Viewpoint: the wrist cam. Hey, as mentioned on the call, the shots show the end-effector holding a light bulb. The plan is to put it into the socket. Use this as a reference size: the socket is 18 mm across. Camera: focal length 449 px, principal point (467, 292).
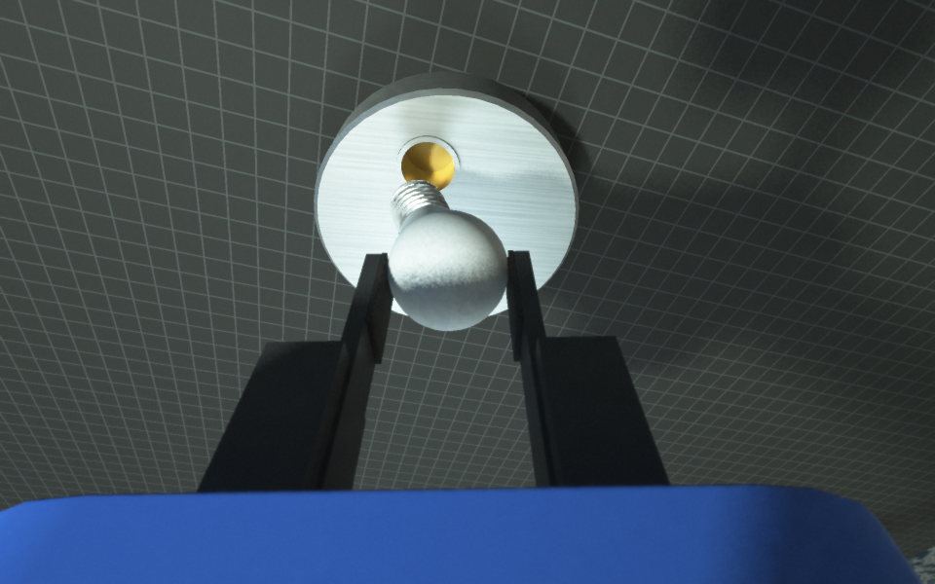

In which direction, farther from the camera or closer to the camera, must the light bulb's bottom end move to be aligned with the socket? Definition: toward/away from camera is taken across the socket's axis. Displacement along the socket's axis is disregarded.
Closer
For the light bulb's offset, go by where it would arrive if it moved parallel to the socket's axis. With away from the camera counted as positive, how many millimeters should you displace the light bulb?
-4 mm
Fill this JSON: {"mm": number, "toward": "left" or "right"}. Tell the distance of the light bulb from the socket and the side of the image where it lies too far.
{"mm": 2, "toward": "left"}
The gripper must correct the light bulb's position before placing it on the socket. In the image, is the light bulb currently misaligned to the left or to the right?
To the left
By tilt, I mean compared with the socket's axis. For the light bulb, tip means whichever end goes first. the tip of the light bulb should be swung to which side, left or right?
right
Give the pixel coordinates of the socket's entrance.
(427, 168)
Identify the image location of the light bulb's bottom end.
(416, 204)
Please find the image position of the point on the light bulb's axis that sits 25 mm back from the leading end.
(437, 247)
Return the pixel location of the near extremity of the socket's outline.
(431, 142)
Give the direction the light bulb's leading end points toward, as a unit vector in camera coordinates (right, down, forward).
[-0.31, -0.61, 0.73]
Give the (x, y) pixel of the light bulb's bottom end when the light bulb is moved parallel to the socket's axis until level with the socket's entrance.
(420, 177)
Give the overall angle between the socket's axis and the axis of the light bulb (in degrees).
17
